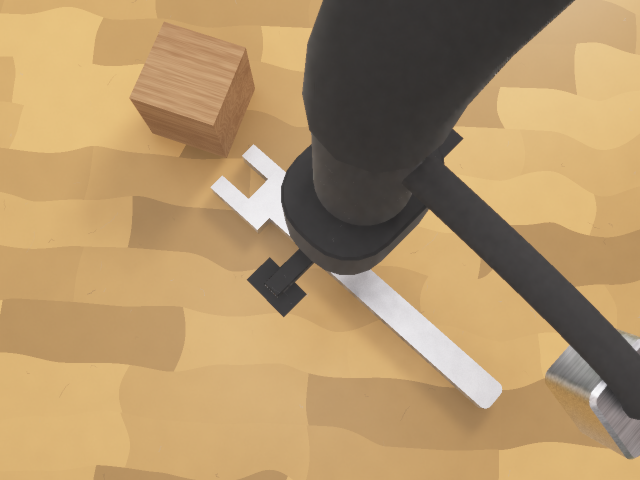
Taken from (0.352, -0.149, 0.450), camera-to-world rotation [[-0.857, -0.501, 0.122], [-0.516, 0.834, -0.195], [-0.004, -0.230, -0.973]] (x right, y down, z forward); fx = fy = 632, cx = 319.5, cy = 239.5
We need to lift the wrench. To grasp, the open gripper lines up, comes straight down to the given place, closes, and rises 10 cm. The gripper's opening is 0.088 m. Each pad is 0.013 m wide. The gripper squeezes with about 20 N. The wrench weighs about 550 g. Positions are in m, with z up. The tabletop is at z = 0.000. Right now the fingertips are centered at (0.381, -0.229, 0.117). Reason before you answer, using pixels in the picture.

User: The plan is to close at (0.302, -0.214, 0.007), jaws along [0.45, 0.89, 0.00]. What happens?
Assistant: Open fingertips: (380, 380) and (484, 311)
Their height above the table: 0.007 m
Way in: clear.
The fingers overlap it by 0.005 m from their tips.
Width at the pads: 0.024 m
Once gripped, the pads press on it about 15° from head-on.
Weight: about 550 g
Center of mass: (345, 268), 0.081 m horizontally from the middle of where it's gripped
That's more twist than the pads can resist.
Answer: It swings in the fingers, since they grip too far from its center of mass.
